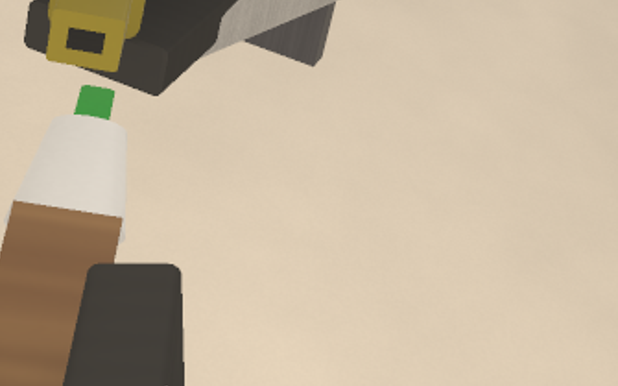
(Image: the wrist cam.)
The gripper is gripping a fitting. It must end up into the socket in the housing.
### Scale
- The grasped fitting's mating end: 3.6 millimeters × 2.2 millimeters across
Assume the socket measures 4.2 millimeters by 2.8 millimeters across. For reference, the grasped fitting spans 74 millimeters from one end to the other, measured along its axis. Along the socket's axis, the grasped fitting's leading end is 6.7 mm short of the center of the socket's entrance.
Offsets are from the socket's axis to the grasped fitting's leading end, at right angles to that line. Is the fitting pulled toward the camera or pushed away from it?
pushed
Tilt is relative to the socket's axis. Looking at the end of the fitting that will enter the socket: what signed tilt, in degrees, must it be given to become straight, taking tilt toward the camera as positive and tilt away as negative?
5°
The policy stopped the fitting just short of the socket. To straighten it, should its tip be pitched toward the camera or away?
Its tip should be pitched toward the camera.
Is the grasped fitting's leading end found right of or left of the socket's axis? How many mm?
right, 3 mm
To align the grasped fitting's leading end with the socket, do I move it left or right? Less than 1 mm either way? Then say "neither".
left
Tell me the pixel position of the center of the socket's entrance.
[85, 40]
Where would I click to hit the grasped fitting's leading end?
[97, 92]
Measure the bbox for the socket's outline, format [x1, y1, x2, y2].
[65, 27, 105, 54]
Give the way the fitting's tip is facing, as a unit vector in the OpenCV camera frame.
[-0.09, -0.33, 0.94]
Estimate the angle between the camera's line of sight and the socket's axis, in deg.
29°
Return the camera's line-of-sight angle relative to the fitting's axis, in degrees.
26°
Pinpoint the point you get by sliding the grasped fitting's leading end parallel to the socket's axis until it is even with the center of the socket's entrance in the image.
[105, 63]
